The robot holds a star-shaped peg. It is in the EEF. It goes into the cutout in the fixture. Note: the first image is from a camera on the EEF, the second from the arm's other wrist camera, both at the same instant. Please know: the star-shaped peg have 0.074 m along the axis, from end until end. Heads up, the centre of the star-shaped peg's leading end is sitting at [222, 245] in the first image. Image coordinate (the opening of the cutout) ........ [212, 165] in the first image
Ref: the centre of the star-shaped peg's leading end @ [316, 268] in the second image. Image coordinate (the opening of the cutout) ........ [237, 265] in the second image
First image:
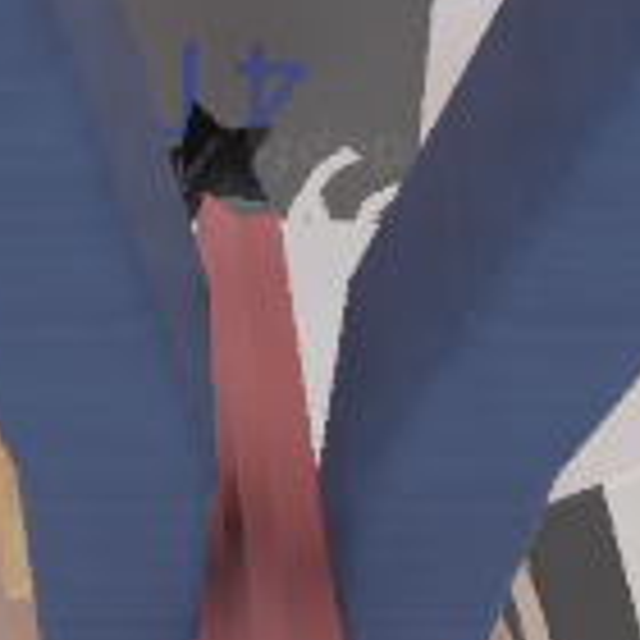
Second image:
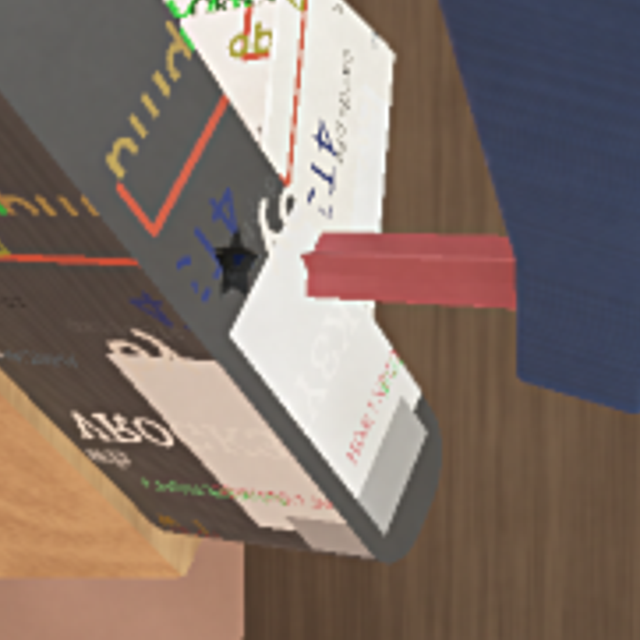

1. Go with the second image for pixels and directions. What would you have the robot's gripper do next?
It's lined up and straight, so guide it straight in.
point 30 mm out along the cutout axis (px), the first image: [240, 405]
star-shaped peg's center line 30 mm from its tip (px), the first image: [253, 507]
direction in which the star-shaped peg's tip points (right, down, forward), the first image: [0.00, -0.65, 0.76]
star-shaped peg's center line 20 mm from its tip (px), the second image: [473, 274]
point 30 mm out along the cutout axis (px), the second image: [466, 275]
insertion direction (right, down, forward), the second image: [-0.88, -0.09, 0.47]
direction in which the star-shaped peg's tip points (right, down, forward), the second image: [-0.88, -0.09, 0.47]
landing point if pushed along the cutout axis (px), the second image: [237, 264]
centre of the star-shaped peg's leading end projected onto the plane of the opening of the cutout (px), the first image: [213, 165]
